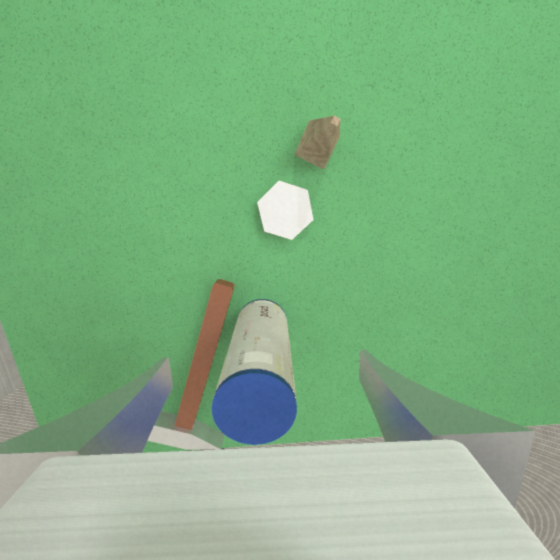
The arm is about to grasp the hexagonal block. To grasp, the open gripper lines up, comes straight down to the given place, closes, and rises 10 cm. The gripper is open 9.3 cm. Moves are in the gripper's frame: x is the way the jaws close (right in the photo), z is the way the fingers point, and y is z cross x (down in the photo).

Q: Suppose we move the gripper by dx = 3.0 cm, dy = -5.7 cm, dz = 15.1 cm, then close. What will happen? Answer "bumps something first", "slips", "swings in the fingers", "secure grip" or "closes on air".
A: secure grip
